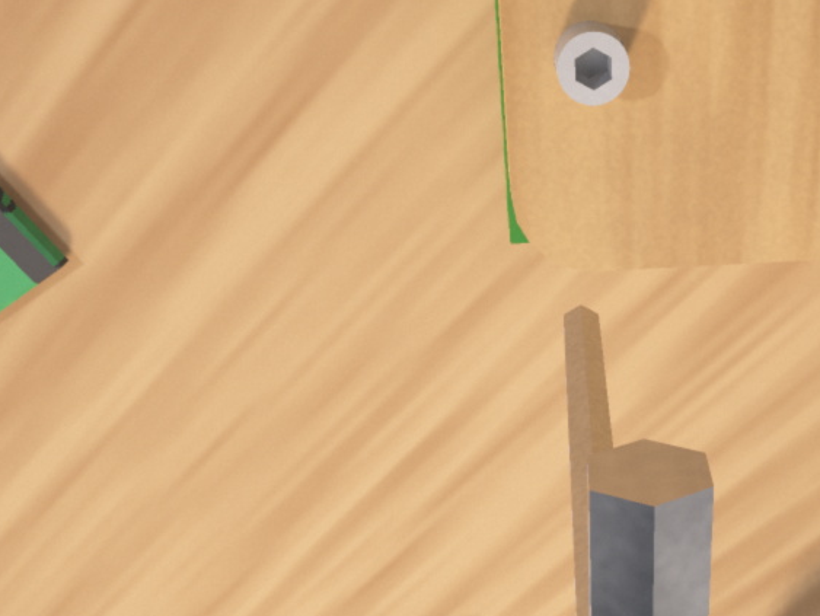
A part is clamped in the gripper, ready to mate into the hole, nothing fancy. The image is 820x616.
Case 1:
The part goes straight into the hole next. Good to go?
No. Tilt the part's tail end 2° right and 5° farther from the camera, pivoting on its tip. Shift the part 7.8 mm right and 16.3 mm closer to the camera. Then slide it straight in.
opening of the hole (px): [593, 69]
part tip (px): [581, 322]
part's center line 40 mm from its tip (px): [597, 534]
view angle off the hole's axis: 16°
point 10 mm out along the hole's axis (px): [602, 95]
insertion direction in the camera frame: [-0.12, -0.54, 0.83]
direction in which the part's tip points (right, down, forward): [-0.06, -0.48, 0.87]
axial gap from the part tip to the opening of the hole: 26.0 mm
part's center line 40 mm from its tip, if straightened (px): [628, 566]
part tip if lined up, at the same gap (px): [620, 146]
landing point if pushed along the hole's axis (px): [561, 224]
